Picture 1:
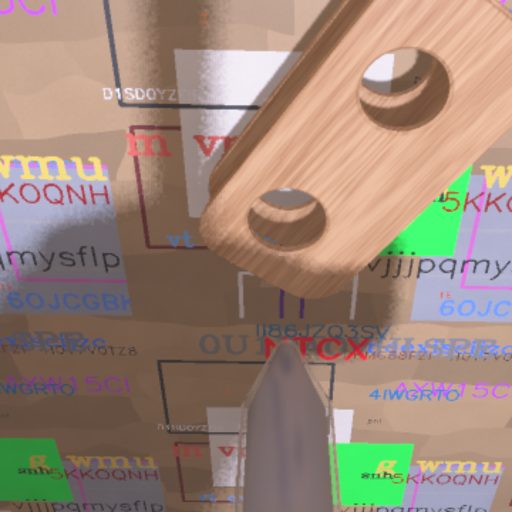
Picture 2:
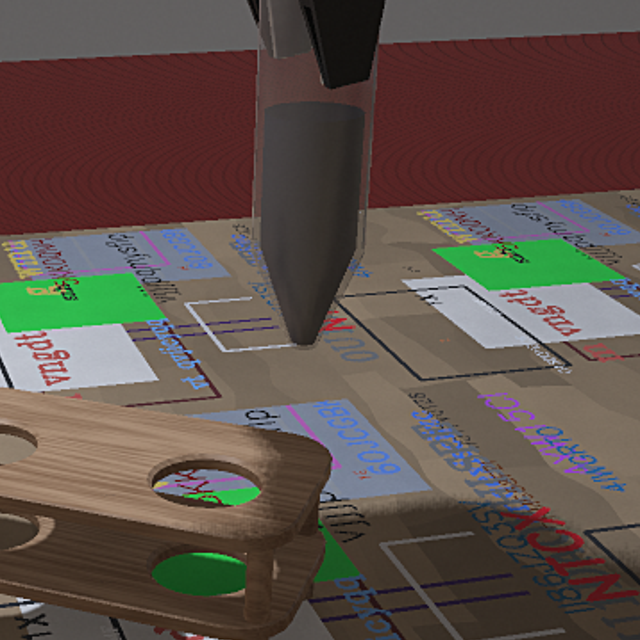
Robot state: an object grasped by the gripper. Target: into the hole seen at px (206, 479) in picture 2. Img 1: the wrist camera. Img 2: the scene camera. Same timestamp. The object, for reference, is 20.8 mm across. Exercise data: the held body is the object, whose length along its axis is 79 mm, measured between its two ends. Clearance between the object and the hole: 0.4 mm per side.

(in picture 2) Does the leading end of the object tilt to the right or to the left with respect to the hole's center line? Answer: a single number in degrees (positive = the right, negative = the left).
1

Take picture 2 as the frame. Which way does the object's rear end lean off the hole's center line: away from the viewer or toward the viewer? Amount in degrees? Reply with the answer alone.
away, 1 deg

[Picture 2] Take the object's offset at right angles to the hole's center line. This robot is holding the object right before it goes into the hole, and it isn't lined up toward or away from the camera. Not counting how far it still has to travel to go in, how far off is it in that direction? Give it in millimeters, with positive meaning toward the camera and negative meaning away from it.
-6.6 mm

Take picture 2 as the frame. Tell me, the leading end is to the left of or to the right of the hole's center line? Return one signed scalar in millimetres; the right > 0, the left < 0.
17.2

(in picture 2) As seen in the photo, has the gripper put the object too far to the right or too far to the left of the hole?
It has put it too far to the right.
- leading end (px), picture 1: (286, 346)
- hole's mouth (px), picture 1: (287, 223)
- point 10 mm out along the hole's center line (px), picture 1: (286, 247)
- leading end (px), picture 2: (302, 345)
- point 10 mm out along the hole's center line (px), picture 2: (208, 433)
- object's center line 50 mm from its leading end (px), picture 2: (316, 78)
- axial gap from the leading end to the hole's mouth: 26.5 mm
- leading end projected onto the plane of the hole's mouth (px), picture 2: (294, 468)
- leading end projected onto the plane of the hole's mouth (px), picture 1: (287, 274)

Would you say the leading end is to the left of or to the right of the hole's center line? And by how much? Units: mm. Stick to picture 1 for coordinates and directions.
right, 0.5 mm

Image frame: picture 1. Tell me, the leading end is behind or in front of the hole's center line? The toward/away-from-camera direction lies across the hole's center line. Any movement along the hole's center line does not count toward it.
behind
